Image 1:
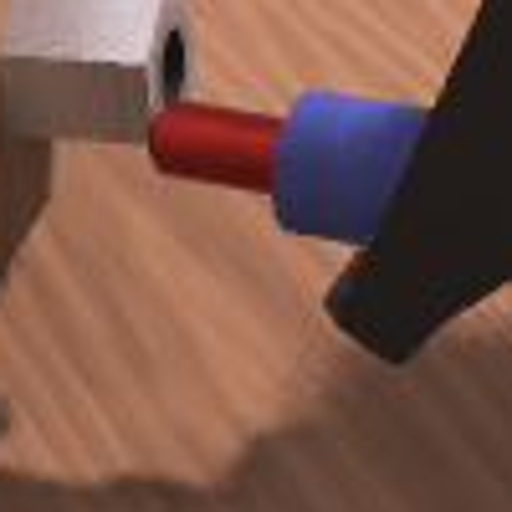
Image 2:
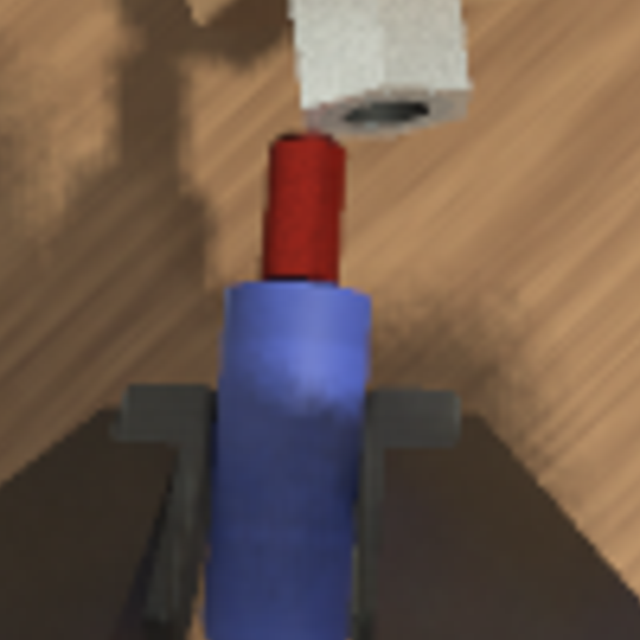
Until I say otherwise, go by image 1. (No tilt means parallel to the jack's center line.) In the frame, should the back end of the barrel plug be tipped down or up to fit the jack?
up
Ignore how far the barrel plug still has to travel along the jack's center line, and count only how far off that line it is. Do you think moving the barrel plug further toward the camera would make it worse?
Yes
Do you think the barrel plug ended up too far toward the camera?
Yes
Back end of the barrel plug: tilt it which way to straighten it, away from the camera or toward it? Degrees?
Away from the camera, 8°
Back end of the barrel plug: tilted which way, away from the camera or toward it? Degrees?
Toward the camera, 8°
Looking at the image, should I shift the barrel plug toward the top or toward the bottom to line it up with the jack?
Shift it toward the top of the image.
